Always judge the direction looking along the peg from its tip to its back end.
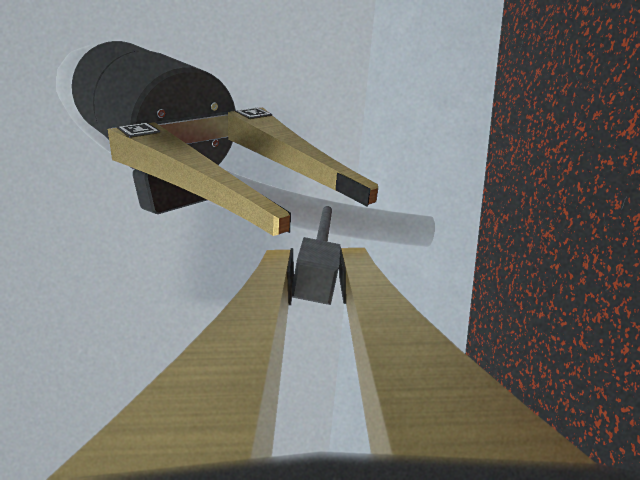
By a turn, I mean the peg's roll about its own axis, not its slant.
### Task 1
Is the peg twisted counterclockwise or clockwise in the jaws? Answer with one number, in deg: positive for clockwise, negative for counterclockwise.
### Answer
-11.9
